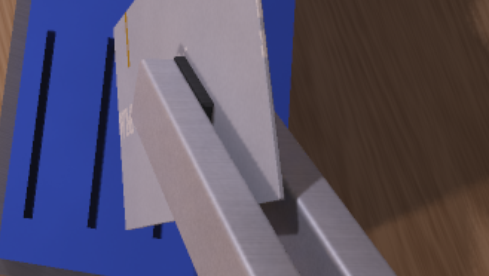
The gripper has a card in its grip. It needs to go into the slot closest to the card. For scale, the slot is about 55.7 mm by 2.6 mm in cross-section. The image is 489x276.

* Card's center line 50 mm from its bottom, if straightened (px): (157, 85)
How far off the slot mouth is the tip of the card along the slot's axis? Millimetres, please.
Can't tell exactly from nearly end-on: about 1 to 24 mm. A look from the side would help.
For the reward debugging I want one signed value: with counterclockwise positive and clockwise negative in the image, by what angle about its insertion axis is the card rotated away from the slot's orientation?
8.8°
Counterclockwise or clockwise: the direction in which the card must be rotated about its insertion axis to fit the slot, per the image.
clockwise
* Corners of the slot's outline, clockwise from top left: (108, 37), (117, 38), (96, 229), (87, 227)
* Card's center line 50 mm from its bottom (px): (183, 78)
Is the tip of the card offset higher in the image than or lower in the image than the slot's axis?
Lower
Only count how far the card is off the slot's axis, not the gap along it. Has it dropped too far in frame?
Yes
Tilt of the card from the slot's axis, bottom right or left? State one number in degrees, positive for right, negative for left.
-5.9
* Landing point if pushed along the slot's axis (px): (112, 134)
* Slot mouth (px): (102, 130)
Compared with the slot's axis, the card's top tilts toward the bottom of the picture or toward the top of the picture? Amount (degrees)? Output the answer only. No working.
Up, 1.7 deg
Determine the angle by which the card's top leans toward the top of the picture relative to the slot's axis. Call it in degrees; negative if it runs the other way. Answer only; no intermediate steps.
1.7
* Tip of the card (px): (120, 125)
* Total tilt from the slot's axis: 6.1 deg
